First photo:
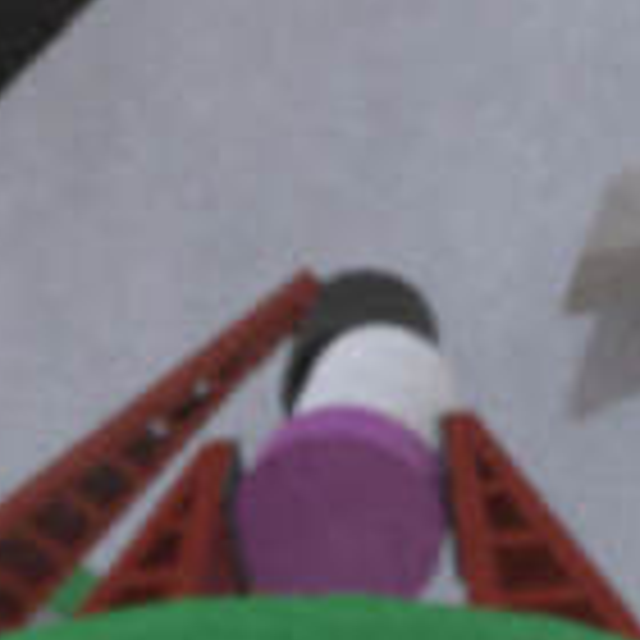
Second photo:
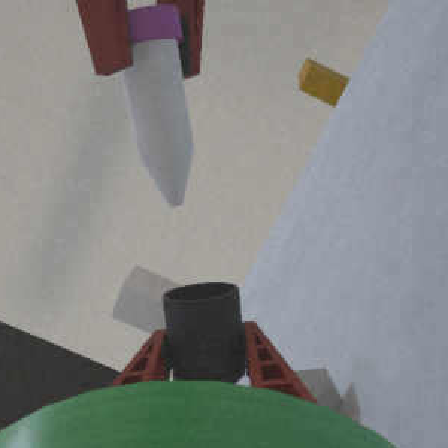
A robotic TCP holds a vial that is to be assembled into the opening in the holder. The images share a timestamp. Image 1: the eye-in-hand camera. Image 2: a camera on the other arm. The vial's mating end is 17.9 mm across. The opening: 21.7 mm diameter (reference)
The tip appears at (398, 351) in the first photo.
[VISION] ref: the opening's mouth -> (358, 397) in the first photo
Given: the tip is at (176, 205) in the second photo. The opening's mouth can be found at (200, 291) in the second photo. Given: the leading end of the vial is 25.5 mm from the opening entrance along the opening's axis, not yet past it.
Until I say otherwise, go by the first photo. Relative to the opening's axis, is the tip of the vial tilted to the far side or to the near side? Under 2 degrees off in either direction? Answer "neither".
neither
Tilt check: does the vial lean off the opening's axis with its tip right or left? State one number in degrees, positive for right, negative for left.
5
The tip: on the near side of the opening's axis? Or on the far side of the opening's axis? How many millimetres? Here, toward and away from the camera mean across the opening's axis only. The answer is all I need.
Near side, 17 mm
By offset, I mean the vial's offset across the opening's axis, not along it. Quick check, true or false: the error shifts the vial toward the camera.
True
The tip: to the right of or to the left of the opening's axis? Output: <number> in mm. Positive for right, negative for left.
5
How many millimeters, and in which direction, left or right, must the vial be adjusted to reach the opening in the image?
5 mm, left
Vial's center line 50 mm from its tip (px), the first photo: (341, 521)
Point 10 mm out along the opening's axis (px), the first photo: (355, 422)
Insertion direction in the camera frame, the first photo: [0.08, -0.42, 0.91]
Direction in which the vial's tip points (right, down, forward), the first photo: [0.18, -0.42, 0.89]
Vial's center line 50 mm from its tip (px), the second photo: (143, 27)
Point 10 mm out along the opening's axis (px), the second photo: (196, 259)
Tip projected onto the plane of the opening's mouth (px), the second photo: (185, 281)
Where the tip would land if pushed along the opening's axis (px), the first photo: (401, 293)
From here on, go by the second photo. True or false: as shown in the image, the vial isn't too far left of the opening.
False
